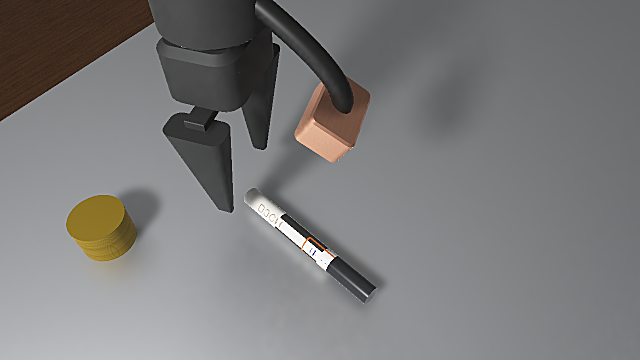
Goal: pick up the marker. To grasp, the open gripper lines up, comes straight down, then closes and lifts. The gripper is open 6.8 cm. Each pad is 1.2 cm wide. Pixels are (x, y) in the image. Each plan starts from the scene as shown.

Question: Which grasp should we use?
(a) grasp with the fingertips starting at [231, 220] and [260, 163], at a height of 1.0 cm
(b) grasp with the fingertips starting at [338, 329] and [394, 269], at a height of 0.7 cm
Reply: (b)

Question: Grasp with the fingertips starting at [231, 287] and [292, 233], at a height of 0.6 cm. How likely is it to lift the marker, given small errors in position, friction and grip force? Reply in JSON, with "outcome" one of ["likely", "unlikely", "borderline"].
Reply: {"outcome": "unlikely"}

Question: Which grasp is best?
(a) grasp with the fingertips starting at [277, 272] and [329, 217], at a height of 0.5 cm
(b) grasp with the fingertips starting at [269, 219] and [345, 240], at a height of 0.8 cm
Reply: (a)

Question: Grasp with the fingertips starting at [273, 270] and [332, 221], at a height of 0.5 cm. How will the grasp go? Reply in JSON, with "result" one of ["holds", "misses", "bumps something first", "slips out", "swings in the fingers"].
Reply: {"result": "holds"}

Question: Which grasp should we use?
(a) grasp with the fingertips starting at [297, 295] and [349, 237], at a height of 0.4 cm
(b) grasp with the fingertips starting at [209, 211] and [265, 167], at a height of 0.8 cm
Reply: (a)

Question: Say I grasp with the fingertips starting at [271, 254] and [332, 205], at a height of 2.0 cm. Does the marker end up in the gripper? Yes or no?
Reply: No
